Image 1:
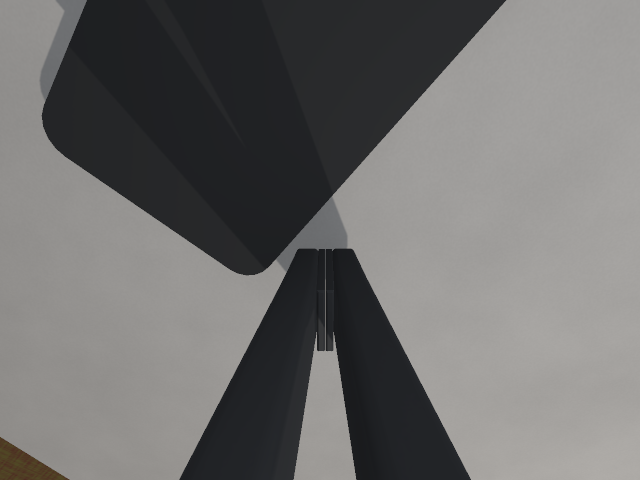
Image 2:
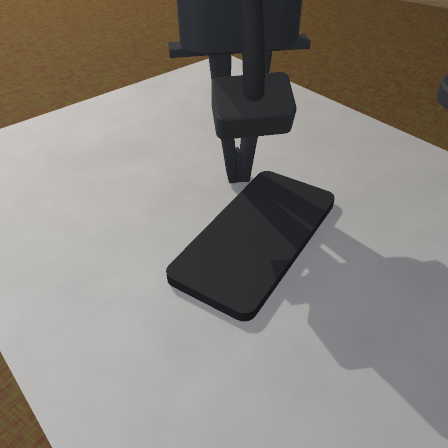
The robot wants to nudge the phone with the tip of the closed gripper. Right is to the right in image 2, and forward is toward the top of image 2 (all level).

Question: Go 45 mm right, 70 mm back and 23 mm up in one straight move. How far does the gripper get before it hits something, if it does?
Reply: About 4 mm
